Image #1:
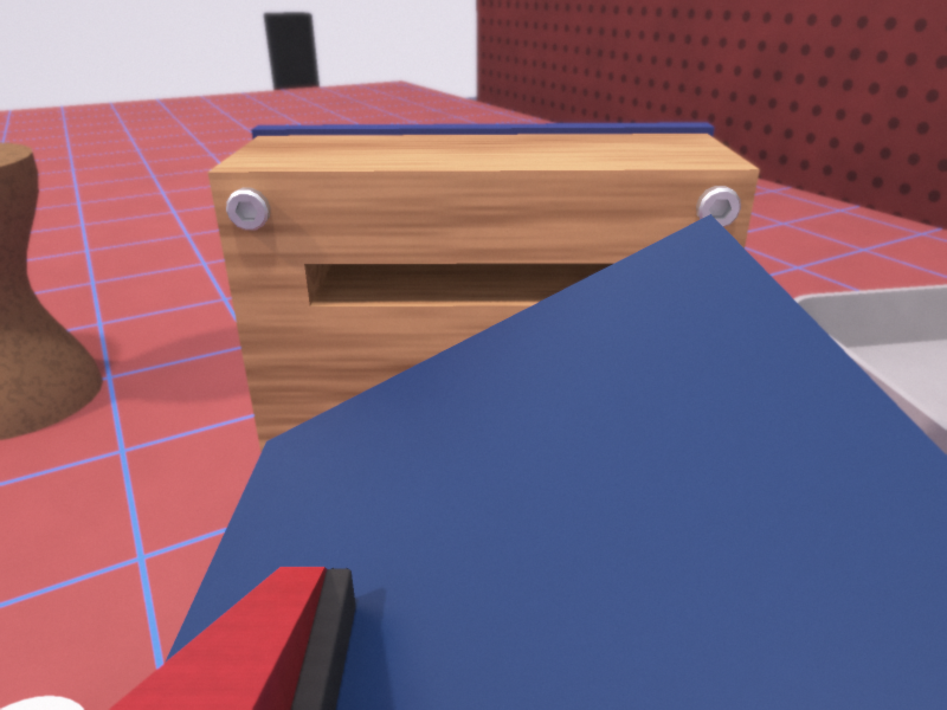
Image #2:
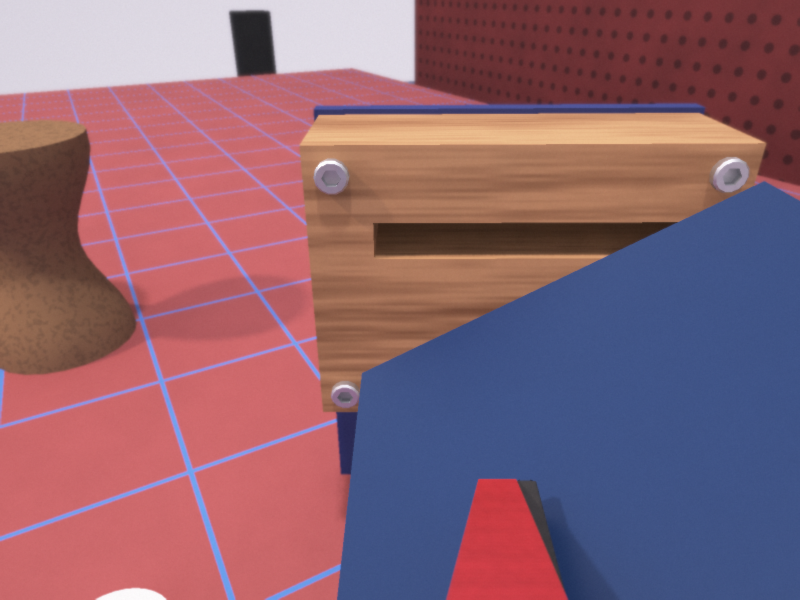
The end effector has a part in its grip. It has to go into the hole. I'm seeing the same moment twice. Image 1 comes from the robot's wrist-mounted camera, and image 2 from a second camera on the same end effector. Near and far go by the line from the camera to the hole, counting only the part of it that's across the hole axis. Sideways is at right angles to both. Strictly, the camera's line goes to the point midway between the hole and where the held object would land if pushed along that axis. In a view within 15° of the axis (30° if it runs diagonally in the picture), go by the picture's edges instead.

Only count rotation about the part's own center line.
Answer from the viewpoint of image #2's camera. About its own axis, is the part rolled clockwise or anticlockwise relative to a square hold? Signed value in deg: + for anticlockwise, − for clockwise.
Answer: 30
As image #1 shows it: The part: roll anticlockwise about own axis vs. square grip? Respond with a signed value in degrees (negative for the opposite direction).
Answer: 30
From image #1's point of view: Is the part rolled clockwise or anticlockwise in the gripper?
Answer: Anticlockwise
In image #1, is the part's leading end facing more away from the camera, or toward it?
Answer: Away
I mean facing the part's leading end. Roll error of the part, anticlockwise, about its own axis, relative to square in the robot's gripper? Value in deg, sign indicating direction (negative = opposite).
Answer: -30
